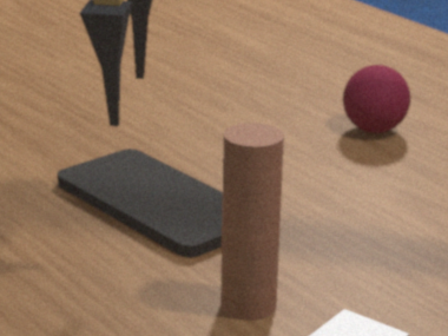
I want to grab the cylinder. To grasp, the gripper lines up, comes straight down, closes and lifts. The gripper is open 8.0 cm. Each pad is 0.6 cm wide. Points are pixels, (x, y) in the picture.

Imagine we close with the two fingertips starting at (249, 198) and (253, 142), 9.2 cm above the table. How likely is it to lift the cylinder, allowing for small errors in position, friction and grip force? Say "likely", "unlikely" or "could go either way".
likely
